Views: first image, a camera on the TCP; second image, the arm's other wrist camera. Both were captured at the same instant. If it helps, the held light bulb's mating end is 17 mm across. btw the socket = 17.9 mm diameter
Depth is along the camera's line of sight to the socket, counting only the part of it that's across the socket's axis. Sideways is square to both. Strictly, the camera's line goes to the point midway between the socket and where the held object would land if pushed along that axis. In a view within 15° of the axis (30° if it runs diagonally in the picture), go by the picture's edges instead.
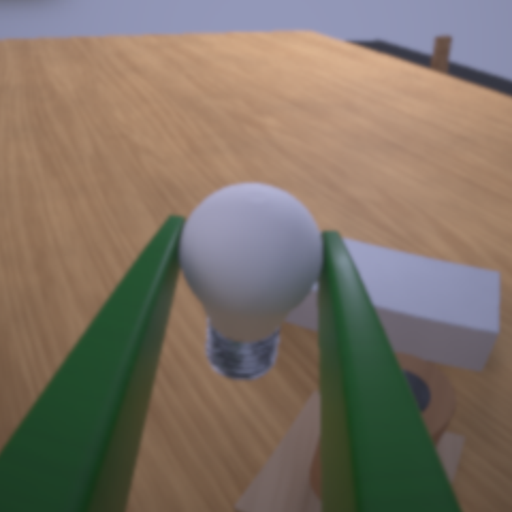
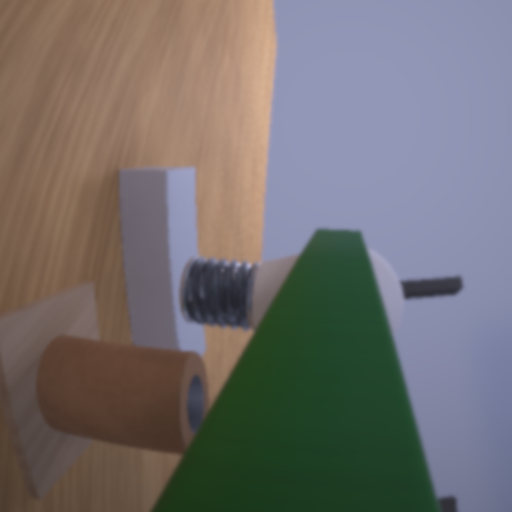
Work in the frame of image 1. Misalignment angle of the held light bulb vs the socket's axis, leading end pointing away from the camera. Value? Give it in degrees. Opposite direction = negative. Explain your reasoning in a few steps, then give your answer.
If it were straight, the held light bulb would be seen about 43° from end-on
It's seen about 37° from end-on
Its rear end leans 43 - 37 = 6° toward the camera, so its leading end points away from the camera
Answer: 6

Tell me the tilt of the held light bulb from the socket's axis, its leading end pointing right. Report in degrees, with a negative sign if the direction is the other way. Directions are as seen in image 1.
-2
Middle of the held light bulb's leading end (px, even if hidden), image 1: (240, 355)
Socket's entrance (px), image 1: (396, 392)
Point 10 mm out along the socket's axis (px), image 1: (405, 366)
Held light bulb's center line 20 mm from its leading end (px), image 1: (246, 303)
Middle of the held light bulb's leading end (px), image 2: (191, 289)
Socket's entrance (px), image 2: (196, 404)
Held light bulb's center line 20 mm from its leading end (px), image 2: (273, 298)
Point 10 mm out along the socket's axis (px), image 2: (230, 406)
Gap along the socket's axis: 5.2 mm
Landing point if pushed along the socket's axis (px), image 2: (171, 288)
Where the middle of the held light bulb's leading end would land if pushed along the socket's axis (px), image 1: (239, 368)
